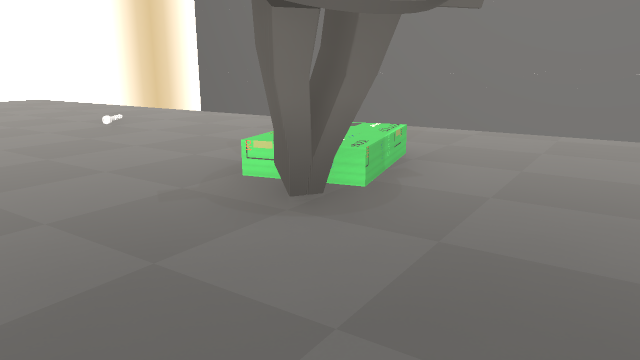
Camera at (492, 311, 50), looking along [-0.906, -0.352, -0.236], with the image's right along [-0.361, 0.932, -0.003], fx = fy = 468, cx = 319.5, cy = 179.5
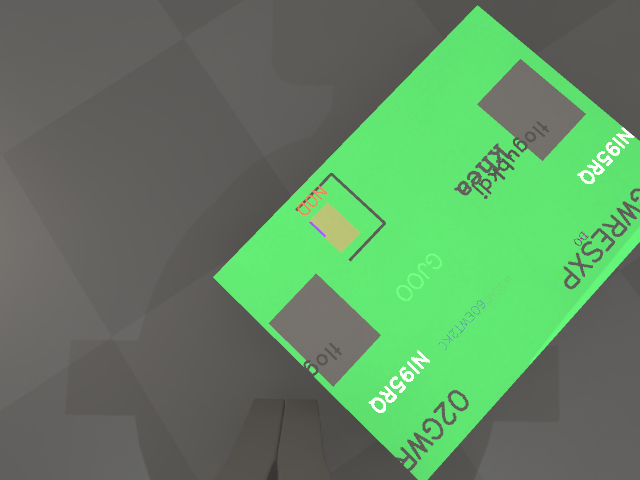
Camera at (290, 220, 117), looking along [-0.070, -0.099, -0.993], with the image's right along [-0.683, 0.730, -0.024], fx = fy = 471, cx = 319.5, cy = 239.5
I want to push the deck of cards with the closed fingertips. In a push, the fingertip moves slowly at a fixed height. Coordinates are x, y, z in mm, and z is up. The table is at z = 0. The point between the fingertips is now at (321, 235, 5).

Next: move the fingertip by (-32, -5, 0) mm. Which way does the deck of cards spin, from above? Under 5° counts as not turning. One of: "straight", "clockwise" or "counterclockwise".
straight

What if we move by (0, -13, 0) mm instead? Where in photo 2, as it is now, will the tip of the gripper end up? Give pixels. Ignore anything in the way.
(245, 401)
